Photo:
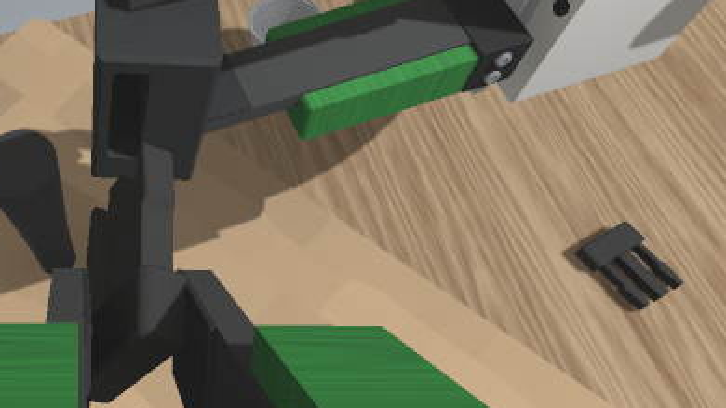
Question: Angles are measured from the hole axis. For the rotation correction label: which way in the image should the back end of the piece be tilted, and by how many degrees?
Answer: Right, 1.6°
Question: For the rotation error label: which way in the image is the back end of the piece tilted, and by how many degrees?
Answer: Left, 1.6°
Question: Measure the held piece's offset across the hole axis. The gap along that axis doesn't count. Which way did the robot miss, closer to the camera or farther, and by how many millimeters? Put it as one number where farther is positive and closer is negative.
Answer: -5.4 mm
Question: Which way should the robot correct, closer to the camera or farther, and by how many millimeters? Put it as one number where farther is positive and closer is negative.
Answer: +5.4 mm
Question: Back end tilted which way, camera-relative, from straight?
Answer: Toward the camera.
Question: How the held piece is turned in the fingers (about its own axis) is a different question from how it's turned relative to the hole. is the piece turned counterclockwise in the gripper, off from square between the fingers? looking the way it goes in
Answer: no
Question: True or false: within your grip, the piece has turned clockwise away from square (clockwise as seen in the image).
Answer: True
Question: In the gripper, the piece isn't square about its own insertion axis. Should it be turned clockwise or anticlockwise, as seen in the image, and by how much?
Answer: anticlockwise, 21.8°
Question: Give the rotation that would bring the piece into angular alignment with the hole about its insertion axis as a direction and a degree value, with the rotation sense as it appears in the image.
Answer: anticlockwise 21.8 deg
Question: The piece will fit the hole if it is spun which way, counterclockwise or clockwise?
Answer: counterclockwise
